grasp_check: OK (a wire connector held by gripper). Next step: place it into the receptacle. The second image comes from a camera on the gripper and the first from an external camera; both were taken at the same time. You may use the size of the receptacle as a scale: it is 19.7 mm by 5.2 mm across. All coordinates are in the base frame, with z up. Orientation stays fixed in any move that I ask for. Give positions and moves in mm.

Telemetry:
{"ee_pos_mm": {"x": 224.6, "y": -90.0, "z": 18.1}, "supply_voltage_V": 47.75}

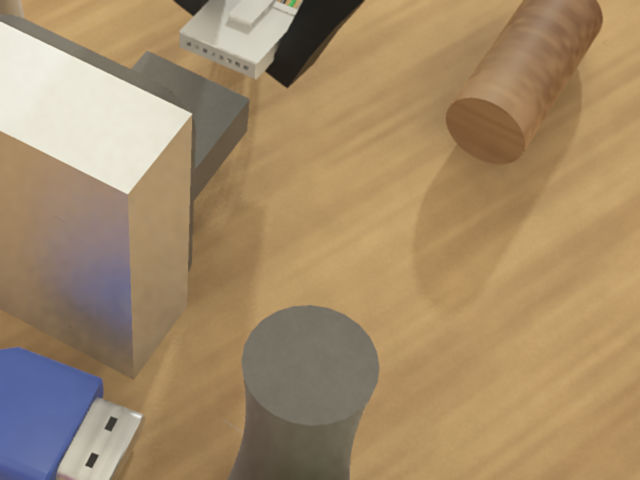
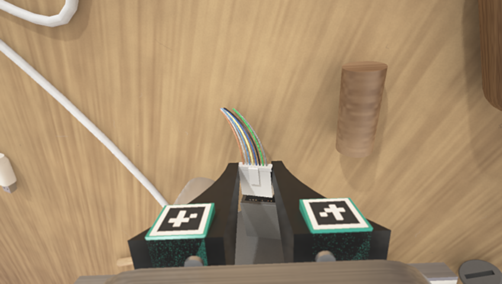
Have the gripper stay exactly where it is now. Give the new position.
{"x": 224.6, "y": -90.0, "z": 18.1}
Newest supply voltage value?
47.75 V
